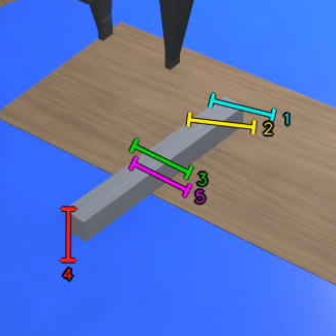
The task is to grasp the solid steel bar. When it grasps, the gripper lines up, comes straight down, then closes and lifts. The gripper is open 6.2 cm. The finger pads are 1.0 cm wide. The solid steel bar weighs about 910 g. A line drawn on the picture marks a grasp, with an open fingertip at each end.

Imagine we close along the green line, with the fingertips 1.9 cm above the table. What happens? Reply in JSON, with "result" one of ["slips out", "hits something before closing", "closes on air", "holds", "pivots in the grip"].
{"result": "holds"}
